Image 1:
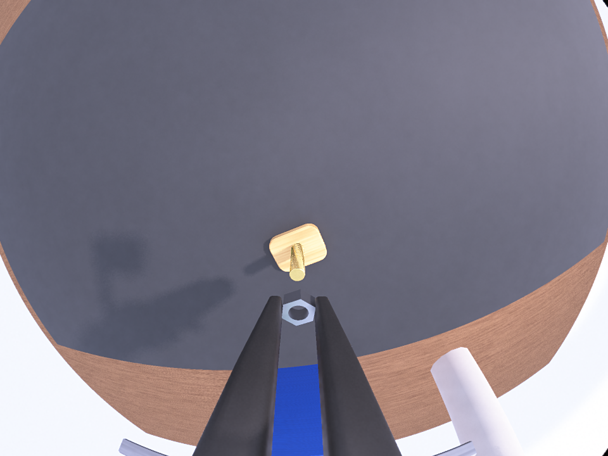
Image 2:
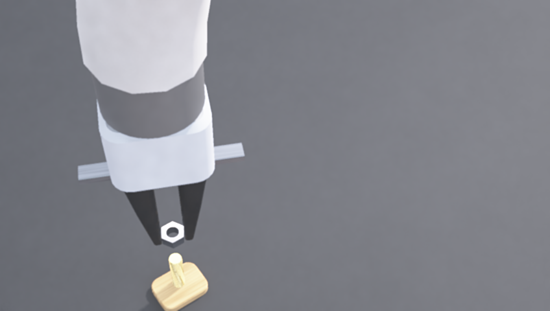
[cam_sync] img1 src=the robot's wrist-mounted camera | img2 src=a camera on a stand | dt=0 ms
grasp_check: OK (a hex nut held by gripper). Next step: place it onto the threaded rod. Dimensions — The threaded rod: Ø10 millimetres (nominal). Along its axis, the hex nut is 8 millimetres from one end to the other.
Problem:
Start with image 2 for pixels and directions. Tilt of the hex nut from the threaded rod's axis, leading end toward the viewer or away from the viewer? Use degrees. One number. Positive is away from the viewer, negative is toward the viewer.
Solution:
0
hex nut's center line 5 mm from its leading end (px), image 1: (298, 308)
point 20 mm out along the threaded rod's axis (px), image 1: (296, 294)
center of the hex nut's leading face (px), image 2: (173, 238)
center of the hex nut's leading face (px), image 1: (298, 302)
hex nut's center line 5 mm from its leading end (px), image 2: (172, 234)
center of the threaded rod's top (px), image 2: (175, 258)
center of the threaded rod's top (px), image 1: (297, 275)
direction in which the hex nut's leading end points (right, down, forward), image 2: [-0.02, 0.63, 0.78]
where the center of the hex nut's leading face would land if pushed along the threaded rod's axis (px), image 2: (176, 257)
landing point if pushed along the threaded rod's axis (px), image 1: (298, 274)
